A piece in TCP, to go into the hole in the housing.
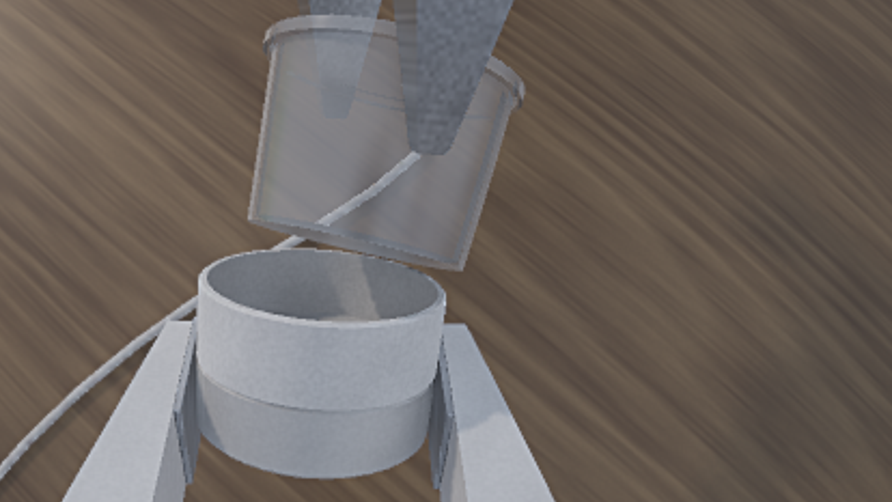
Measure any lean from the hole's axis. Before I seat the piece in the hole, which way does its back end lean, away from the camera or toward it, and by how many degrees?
Away from the camera, by 17.2 degrees.

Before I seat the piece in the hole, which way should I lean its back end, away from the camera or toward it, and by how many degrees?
Toward the camera, by 17.2 degrees.

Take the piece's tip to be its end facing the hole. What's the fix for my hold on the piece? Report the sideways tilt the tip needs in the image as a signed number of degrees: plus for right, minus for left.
8.4°

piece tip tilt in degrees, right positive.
-8.4

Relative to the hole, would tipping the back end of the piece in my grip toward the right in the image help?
No

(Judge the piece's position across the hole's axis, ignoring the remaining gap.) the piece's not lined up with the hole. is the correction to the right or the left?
to the left
